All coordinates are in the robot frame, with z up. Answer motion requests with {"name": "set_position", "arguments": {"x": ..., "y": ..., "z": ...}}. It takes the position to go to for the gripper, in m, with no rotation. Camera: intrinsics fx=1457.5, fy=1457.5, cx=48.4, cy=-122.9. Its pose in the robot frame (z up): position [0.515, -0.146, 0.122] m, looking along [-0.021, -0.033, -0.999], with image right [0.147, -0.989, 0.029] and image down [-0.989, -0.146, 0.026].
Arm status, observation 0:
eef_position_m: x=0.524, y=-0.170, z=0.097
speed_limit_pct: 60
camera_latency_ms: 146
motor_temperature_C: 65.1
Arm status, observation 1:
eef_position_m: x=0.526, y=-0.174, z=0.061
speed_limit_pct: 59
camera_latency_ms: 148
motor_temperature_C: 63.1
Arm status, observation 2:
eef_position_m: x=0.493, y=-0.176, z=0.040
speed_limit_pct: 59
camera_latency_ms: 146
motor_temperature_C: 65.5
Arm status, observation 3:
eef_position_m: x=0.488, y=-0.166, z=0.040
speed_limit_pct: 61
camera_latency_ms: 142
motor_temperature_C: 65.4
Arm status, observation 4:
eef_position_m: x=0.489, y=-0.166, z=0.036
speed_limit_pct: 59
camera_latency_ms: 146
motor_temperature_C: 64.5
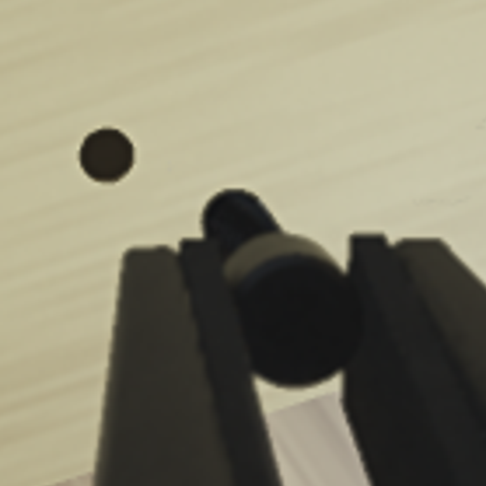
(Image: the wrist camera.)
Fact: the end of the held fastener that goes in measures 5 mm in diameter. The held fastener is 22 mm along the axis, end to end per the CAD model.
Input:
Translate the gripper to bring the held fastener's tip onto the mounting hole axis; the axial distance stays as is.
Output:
{"name": "set_position", "arguments": {"x": 0.484, "y": -0.160, "z": 0.036}}
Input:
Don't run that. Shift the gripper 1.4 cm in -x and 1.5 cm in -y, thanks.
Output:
{"name": "set_position", "arguments": {"x": 0.475, "y": -0.181, "z": 0.036}}
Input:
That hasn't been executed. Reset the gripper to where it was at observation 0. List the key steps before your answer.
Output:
Now at x=0.489, y=-0.166, z=0.036
Move by x=0.035, y=-0.004, z=0.061
x: 0.489 + 0.035 = 0.524
y: -0.166 - 0.004 = -0.170
z: 0.036 + 0.061 = 0.097
Answer: {"name": "set_position", "arguments": {"x": 0.524, "y": -0.170, "z": 0.097}}
